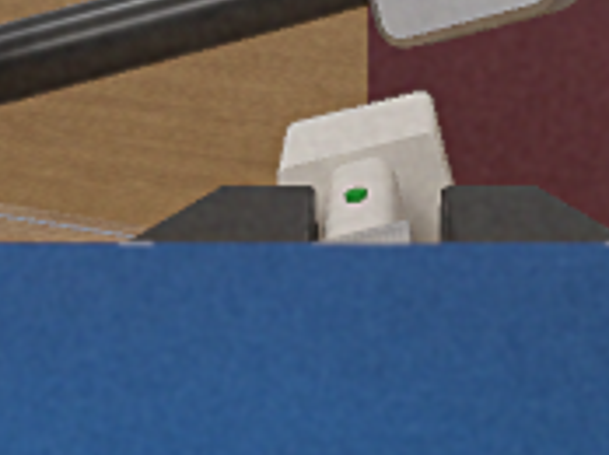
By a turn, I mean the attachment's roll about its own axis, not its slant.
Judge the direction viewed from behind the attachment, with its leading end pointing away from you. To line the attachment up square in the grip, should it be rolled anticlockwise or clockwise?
Clockwise
